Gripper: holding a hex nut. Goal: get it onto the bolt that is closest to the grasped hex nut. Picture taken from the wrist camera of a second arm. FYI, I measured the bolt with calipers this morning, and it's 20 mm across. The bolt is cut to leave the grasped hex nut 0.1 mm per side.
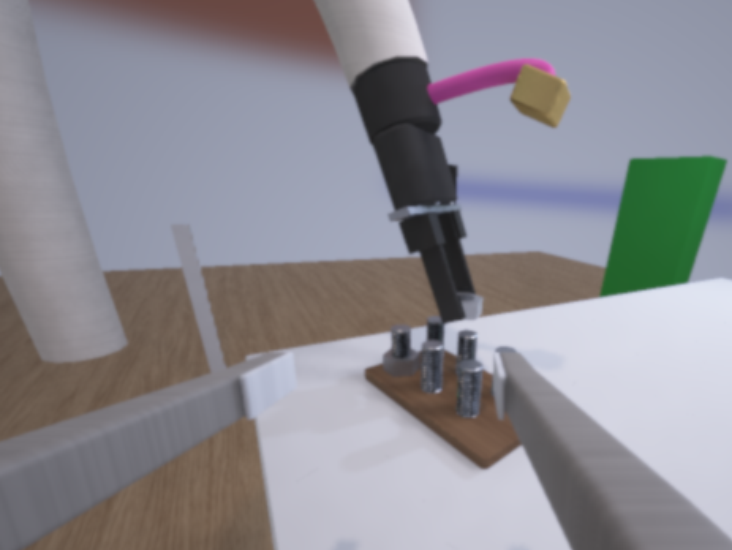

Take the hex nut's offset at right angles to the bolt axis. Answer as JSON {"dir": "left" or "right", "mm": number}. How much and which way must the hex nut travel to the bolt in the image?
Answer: {"dir": "right", "mm": 5.5}
